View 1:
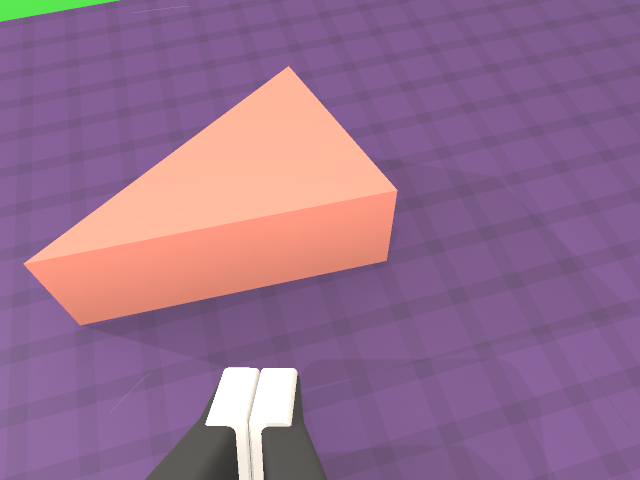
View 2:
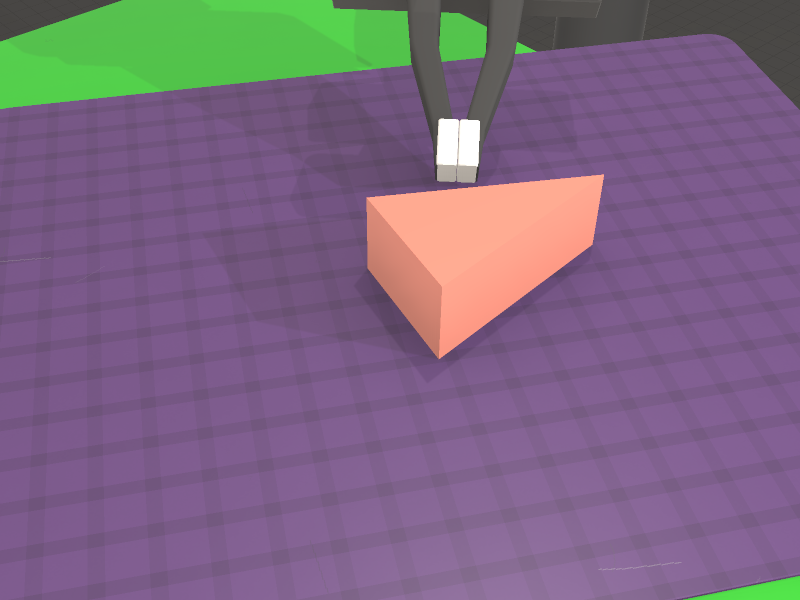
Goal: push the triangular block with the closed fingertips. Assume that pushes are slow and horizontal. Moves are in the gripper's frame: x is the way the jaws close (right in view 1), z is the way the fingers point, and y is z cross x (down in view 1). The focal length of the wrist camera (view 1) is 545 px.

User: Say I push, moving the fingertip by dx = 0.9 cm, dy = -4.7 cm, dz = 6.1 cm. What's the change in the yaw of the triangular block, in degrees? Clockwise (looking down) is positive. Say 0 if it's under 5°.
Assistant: -30
